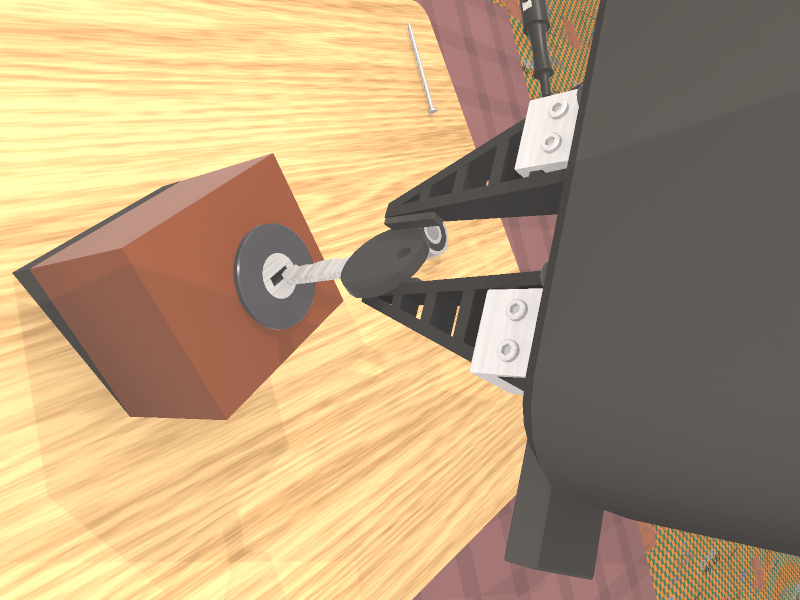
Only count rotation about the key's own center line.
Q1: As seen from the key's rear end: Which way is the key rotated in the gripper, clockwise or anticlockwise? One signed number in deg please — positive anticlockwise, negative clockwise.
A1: -24.4
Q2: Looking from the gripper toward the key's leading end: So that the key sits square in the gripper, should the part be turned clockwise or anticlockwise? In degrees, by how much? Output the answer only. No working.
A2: 24.4 deg anticlockwise
